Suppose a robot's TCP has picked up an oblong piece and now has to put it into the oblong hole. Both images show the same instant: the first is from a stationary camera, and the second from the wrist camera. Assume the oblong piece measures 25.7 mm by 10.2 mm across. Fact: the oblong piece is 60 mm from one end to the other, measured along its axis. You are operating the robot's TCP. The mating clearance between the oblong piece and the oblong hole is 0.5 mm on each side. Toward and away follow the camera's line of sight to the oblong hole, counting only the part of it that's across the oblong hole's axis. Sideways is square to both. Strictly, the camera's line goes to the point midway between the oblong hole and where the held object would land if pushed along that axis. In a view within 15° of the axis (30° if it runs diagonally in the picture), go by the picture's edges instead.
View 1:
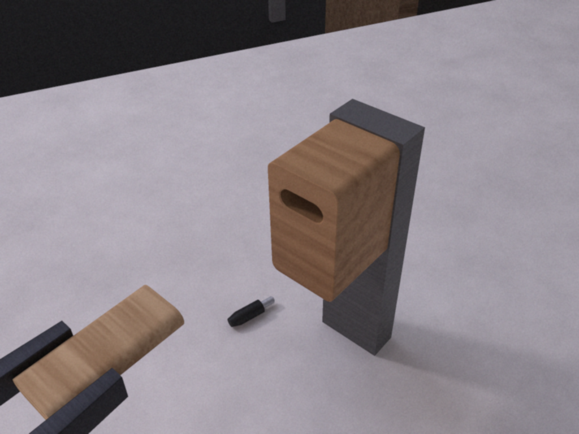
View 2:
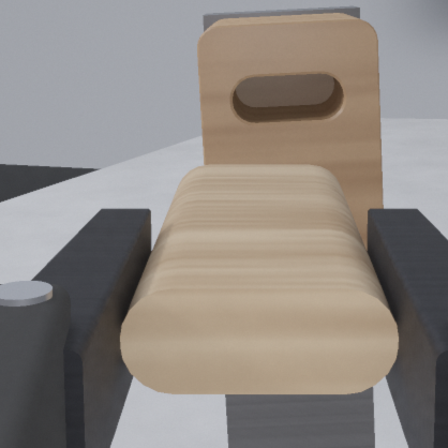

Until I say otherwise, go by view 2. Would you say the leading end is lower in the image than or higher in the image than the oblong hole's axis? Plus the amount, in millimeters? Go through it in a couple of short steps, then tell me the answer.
Leading end at [259, 197], oblong hole at [288, 98]
Gap along the axis ≈ 79.6 mm
Pushed straight in, it lands at [259, 122]
Its miss has a component of 24.1 px toward the bottom of the picture
Scale that way ≈ 4.16 px/mm
Offset = 24.1 / 4.16 = 5.8 mm
So: lower, 5.8 mm
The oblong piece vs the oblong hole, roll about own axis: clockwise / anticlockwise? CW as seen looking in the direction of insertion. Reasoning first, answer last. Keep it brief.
Across its leading end, its midline runs from [177, 197] to [341, 197]
Matched to the oblong hole, that would run from [177, 201] to [341, 193]
So it's rolled about 3° clockwise
So: clockwise
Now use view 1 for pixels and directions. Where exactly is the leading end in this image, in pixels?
[163, 304]
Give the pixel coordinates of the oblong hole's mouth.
[300, 206]
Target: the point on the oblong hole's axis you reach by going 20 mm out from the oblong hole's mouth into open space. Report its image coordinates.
[272, 228]
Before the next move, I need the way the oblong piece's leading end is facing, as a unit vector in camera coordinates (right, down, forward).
[0.65, -0.50, 0.56]
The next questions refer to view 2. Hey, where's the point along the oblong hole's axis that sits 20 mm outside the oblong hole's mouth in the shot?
[291, 109]
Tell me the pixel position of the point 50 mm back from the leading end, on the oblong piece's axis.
[259, 305]
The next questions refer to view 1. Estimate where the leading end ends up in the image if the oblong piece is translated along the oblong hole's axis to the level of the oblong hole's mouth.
[289, 209]
